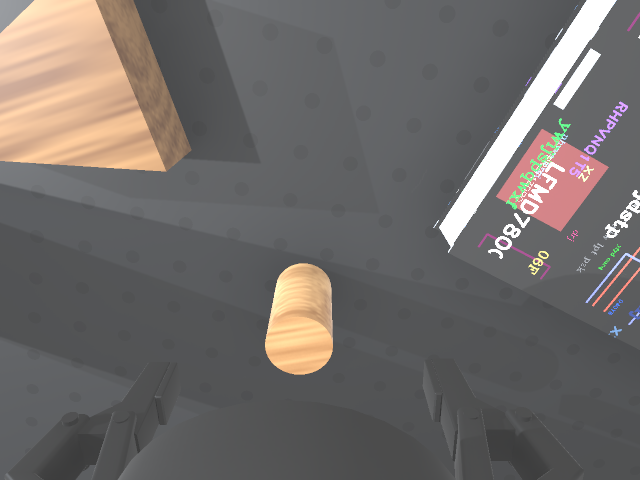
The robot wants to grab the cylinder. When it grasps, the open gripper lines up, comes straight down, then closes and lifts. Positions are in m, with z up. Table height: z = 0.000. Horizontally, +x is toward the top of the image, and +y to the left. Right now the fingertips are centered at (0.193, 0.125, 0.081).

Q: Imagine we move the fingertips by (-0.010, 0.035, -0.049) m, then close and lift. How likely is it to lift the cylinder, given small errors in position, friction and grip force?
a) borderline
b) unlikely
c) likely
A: b

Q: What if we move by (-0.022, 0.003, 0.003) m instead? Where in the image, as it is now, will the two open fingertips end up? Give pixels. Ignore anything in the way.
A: (176, 430) and (411, 427)
